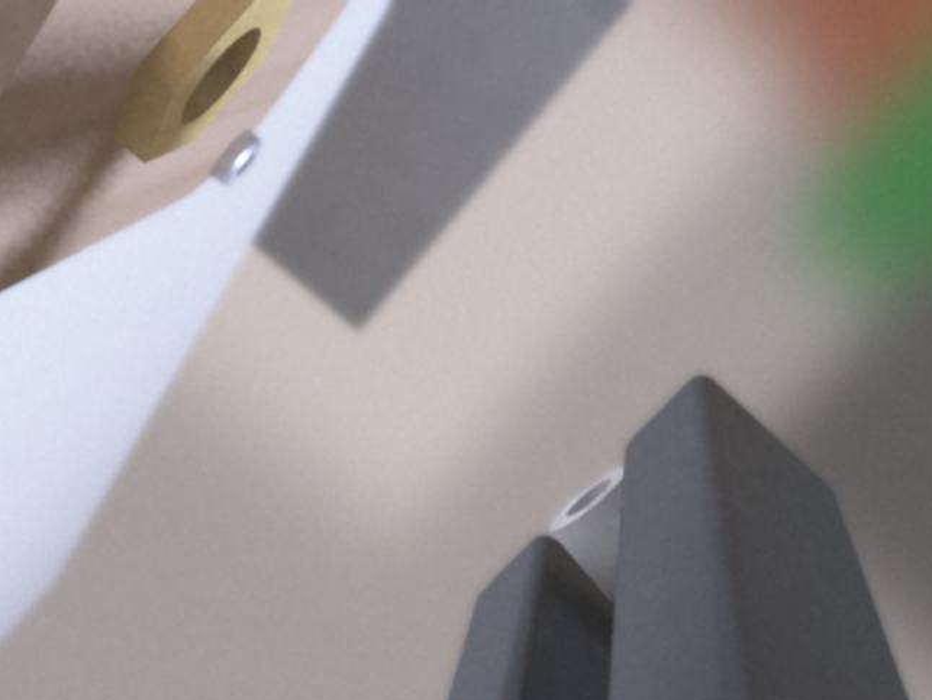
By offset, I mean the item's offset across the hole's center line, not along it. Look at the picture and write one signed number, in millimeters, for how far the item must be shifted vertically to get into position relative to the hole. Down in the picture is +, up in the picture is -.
-7 mm
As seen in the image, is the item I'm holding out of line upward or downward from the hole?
downward
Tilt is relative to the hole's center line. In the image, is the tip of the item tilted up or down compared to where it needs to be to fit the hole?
up
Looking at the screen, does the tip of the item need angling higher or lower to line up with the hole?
Lower
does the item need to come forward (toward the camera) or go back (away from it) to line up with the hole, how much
back, 2 mm
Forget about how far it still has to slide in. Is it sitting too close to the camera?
Yes
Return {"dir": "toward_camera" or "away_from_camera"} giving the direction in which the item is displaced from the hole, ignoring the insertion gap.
{"dir": "toward_camera"}
